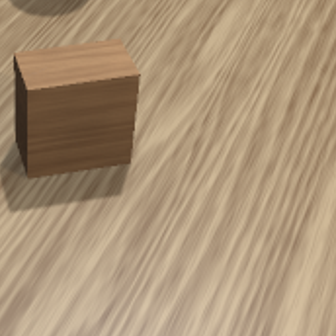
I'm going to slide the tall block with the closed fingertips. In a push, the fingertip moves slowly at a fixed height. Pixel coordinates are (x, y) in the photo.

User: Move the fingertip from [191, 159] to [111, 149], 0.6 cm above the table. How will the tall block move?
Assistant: It slides along with almost no turn.
